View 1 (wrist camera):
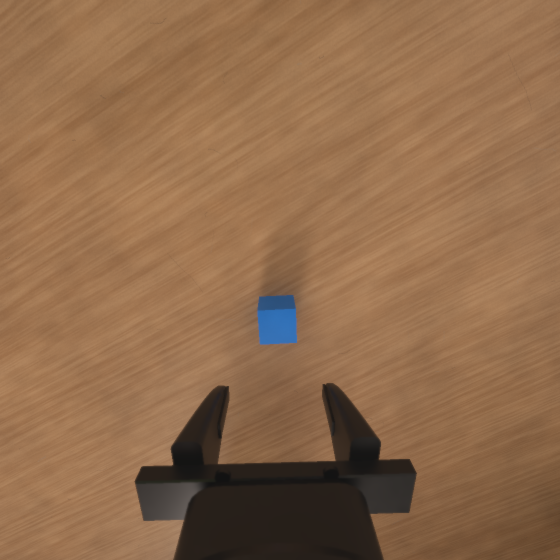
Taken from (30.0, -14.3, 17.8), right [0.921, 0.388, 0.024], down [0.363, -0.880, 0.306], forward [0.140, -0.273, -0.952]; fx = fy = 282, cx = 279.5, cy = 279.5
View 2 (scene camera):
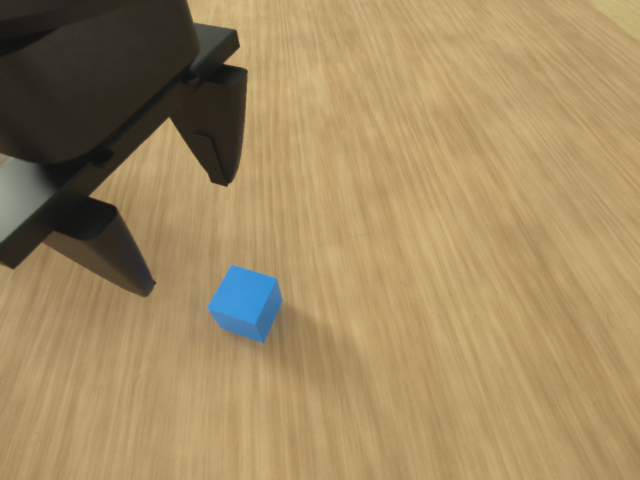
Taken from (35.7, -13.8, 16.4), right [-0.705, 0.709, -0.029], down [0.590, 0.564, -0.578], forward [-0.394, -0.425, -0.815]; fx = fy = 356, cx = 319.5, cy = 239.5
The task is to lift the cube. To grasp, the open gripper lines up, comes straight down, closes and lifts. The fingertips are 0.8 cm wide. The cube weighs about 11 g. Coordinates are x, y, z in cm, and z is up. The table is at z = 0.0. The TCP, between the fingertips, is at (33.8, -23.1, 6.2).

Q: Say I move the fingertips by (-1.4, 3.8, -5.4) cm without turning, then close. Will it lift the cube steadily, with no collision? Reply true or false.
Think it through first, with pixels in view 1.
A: Open fingertips: (241, 280) and (314, 279)
Their height above the table: 0.8 cm
Way in: clear.
Between the pads: nothing. They close 0.9 cm to the side of it.
Answer: false

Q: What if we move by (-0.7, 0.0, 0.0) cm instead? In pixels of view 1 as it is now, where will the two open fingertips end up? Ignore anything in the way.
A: (215, 387) and (309, 385)

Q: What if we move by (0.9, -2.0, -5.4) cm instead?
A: (242, 365) and (308, 364)
